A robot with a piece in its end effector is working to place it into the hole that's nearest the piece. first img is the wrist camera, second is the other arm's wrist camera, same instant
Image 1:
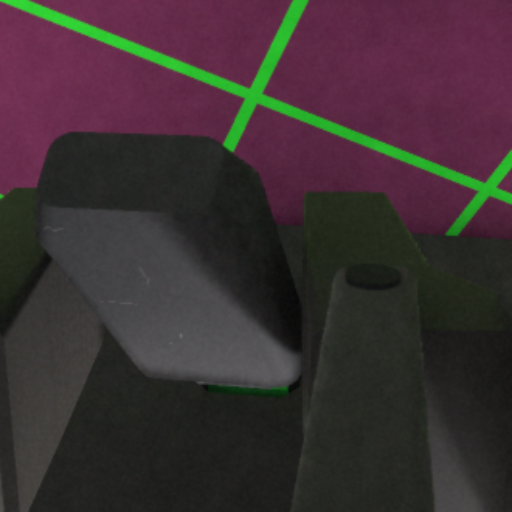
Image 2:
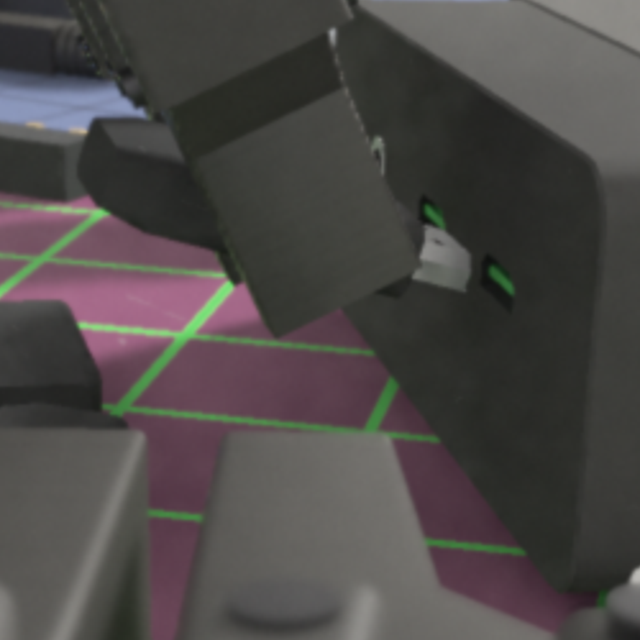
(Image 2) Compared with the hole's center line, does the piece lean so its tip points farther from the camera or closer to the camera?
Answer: Farther
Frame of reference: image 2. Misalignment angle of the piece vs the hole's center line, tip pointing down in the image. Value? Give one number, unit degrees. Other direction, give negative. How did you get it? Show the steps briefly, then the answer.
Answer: Tip at [452, 258]
30 mm back along its center line: [243, 201]
If it were straight, that would be at [227, 262]
The difference has a component of 60.1 px up in the image
At about 7.96 px/mm, that's 60.1 / 7.96 = 7.6 mm
Its back end leans asin(7.6 / 30) = 15° that way, so its tip points down in the image
Answer: 15
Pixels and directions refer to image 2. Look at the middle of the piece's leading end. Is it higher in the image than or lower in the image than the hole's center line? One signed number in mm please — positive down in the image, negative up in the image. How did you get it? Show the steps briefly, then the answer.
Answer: Tip at [452, 258], hole at [497, 281]
Gap along the axis ≈ 6.7 mm
Pushed straight in, it lands at [500, 257]
Its miss has a component of 23.8 px up in the image
Scale that way ≈ 7.54 px/mm
Offset = 23.8 / 7.54 = 3.2 mm
Answer: -3.2
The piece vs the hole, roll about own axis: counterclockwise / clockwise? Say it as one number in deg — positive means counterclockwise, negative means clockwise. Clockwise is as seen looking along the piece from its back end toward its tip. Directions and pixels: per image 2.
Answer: -3
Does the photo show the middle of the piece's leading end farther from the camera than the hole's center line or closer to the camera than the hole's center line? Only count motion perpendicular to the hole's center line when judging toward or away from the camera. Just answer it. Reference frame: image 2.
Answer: Closer
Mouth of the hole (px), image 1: [247, 379]
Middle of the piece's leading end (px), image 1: [236, 370]
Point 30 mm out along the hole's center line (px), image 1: [236, 226]
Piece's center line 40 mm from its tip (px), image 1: [157, 223]
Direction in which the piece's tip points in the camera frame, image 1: [0.12, 0.49, 0.86]
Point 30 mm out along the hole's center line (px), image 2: [276, 286]
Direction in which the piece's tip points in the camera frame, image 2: [0.88, 0.18, 0.44]
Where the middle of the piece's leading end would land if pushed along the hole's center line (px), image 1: [239, 400]
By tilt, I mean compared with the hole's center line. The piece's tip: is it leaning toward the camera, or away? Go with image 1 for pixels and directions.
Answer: away
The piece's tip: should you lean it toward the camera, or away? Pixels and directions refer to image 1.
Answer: toward
